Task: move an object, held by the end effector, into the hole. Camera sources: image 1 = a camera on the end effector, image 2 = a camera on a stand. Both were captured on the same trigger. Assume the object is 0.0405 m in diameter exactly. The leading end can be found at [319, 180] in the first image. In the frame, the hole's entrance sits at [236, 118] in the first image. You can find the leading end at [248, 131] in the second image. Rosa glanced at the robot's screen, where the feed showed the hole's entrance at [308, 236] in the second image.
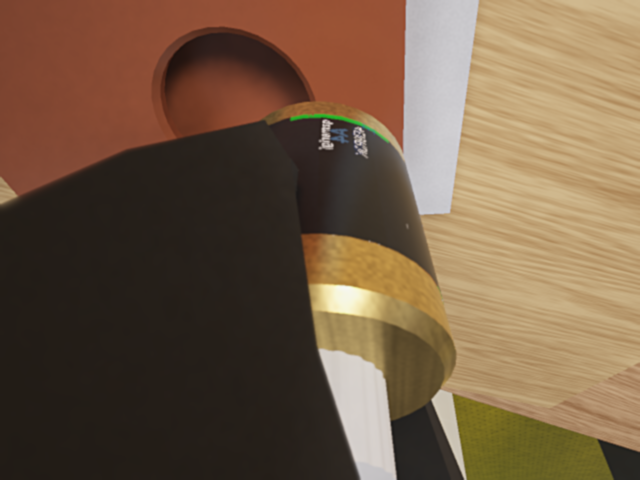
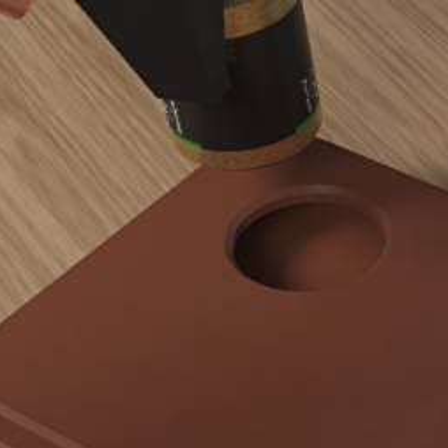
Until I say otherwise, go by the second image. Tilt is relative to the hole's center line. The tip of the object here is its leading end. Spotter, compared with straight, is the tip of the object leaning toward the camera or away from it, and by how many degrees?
Toward the camera, 2°
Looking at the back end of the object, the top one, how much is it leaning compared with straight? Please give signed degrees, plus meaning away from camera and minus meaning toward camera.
+2°
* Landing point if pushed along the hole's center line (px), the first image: [325, 136]
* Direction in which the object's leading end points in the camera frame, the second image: [0.06, 0.70, 0.71]
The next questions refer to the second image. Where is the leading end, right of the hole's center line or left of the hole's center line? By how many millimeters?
Left, 12 mm
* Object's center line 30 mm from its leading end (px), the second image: [227, 32]
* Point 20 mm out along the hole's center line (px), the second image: [300, 176]
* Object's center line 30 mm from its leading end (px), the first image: [316, 277]
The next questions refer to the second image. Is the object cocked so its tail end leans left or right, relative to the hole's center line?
Left
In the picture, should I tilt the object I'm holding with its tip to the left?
Yes
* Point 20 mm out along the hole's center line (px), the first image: [215, 159]
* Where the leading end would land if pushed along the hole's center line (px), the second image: [258, 192]
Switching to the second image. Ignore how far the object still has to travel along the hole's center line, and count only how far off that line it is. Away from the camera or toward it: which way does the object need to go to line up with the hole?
toward
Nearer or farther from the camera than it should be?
farther
